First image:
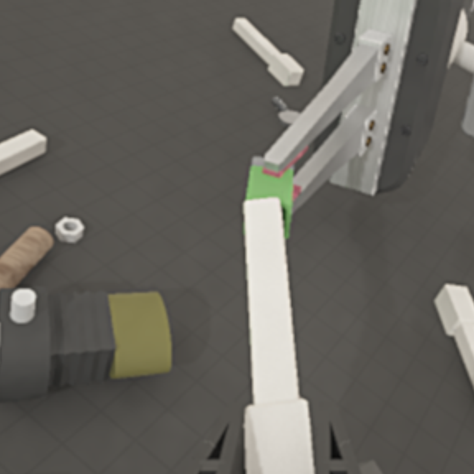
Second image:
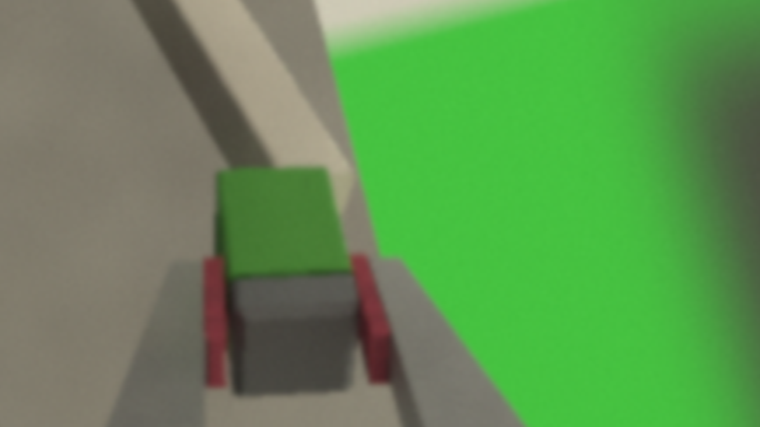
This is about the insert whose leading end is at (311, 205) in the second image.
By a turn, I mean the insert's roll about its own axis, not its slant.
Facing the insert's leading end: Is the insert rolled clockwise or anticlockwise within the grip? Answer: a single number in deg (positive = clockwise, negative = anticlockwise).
+1
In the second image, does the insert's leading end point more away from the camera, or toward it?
toward
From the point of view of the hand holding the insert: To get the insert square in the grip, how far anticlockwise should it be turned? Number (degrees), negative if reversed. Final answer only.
-1
